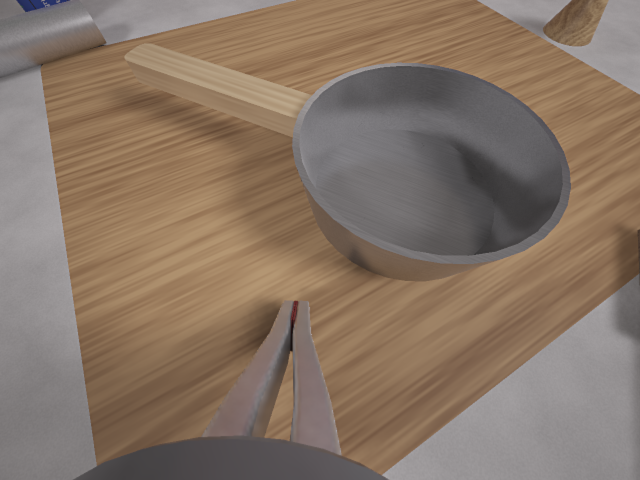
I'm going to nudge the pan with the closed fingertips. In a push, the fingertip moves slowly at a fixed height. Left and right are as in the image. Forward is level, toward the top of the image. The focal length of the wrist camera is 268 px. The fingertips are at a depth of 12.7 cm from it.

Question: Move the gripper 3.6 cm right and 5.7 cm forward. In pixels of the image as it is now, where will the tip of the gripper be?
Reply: (363, 215)

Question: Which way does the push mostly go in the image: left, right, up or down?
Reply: up

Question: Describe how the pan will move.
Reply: It slides along with almost no turn.

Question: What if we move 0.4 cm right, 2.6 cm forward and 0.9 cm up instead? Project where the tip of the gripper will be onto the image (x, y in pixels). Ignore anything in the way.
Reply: (304, 258)

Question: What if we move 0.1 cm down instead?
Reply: (296, 315)
